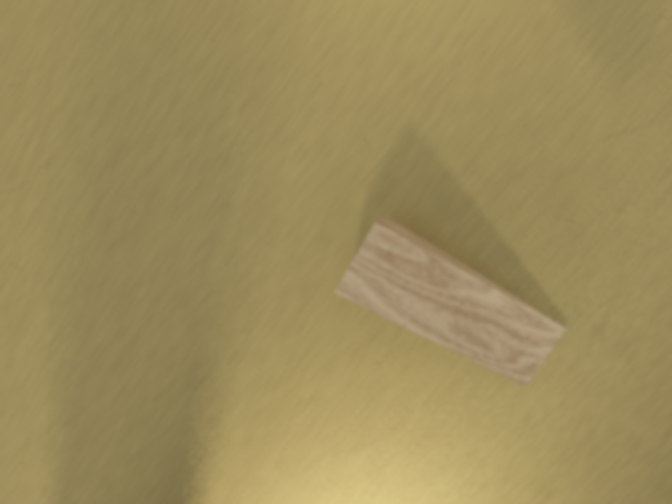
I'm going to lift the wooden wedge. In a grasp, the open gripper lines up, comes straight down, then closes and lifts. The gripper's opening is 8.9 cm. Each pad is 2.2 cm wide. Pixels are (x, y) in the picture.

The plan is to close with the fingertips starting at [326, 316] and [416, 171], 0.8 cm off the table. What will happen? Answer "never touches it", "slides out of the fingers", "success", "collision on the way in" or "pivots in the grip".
success
